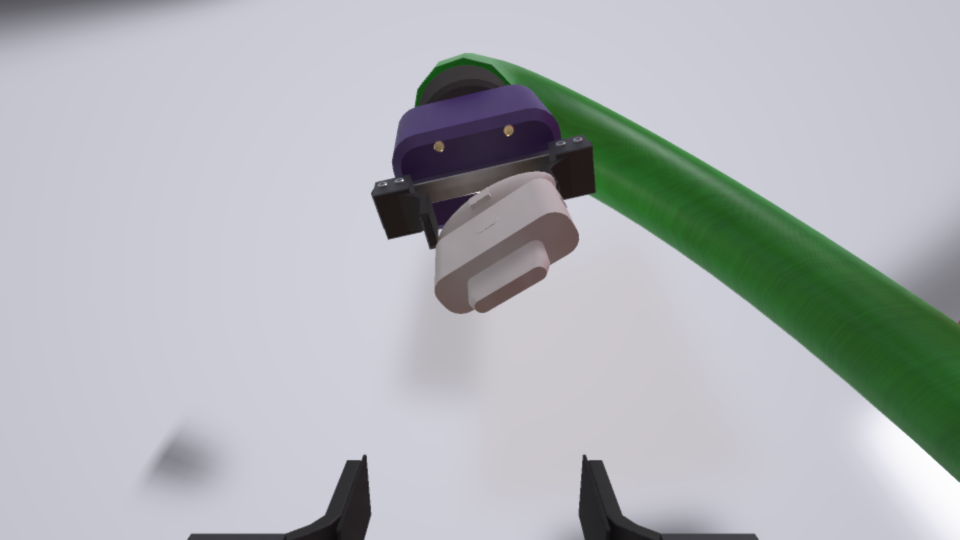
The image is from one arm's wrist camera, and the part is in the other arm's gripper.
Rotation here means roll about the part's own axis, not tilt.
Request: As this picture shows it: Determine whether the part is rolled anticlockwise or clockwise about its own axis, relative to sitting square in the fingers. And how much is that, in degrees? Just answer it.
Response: anticlockwise, 23°
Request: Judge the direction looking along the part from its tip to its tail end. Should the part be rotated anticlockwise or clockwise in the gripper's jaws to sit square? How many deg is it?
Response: clockwise, 23°
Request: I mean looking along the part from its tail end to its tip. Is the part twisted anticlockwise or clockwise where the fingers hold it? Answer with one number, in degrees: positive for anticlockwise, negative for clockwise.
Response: -23
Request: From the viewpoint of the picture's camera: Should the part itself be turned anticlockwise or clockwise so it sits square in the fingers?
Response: clockwise
